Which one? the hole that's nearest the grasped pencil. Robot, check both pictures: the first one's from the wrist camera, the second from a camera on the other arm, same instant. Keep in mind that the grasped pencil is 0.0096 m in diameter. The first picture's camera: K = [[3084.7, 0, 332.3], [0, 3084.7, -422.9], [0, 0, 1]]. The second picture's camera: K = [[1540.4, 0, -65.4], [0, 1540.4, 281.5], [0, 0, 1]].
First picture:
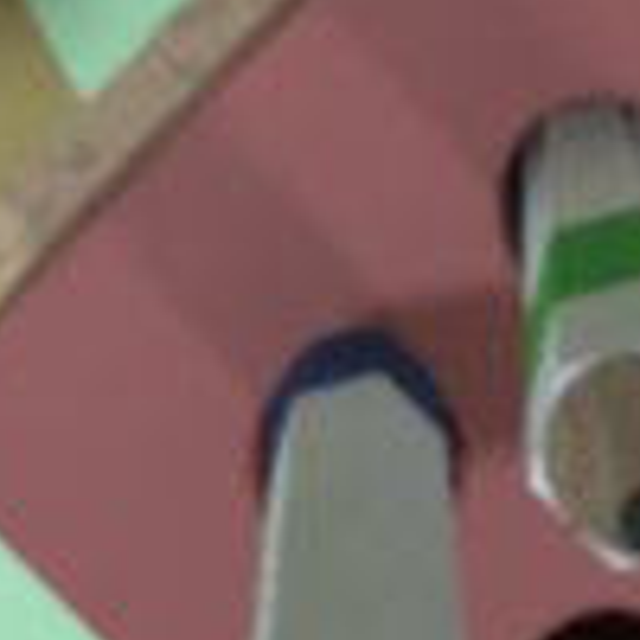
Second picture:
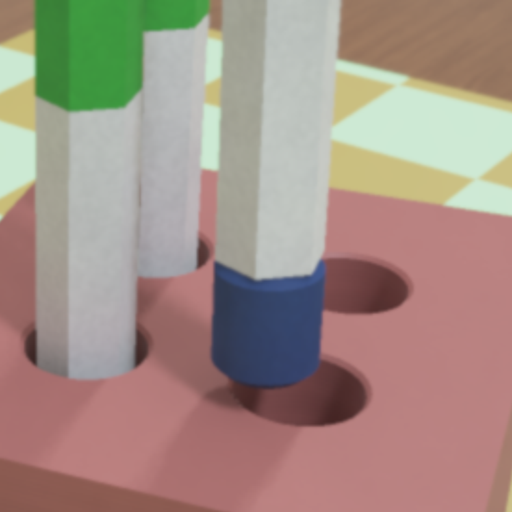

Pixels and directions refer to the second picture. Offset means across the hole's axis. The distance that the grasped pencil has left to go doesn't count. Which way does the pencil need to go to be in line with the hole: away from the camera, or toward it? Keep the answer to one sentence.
It needs to go away from the camera.
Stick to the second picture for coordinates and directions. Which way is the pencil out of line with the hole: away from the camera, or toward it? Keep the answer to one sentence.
It is out of line toward the camera.
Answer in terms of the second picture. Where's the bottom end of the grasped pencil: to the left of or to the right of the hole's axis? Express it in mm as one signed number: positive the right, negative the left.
-3.2
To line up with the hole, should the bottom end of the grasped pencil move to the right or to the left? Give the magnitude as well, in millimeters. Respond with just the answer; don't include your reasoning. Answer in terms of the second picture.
Right, 3.2 mm
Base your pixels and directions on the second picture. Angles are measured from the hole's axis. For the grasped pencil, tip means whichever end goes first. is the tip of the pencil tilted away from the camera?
no
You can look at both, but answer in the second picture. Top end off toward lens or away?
away
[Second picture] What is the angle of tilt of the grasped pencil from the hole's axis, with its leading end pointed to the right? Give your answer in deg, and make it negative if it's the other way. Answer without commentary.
2
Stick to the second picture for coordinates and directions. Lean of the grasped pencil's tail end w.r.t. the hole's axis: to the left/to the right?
Left
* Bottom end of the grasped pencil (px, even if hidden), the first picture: [358, 409]
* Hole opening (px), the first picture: [357, 461]
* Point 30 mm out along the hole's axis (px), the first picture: [325, 624]
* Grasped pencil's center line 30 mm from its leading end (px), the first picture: [356, 564]
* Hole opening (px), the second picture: [299, 386]
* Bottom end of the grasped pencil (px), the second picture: [264, 367]
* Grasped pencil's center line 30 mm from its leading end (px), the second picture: [279, 48]
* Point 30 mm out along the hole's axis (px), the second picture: [327, 80]
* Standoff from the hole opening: 2.8 mm
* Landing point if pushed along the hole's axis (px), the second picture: [262, 393]
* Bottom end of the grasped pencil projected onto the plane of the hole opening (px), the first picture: [360, 397]
